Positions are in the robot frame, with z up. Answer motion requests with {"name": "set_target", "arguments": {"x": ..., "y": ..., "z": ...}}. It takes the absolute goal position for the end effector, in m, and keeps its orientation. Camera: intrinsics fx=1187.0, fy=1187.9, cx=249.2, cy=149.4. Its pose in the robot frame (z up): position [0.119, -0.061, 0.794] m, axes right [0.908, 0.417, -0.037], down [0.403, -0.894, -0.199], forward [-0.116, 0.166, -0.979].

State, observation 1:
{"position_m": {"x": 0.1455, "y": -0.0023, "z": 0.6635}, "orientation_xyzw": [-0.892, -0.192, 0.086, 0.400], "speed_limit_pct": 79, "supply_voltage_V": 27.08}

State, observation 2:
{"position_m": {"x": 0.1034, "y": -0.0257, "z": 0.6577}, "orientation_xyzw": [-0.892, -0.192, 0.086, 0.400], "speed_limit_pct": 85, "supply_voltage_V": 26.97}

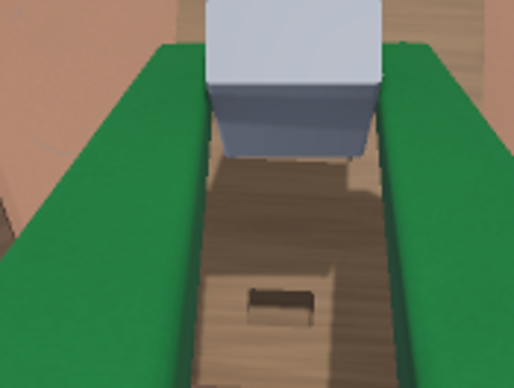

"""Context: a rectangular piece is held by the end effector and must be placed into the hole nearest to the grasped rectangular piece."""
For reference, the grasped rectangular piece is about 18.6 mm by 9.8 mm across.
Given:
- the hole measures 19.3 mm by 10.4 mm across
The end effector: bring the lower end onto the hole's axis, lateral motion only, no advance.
{"name": "set_target", "arguments": {"x": 0.1014, "y": -0.0227, "z": 0.6577}}

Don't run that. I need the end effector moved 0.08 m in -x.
{"name": "set_target", "arguments": {"x": 0.0234, "y": -0.0257, "z": 0.6577}}
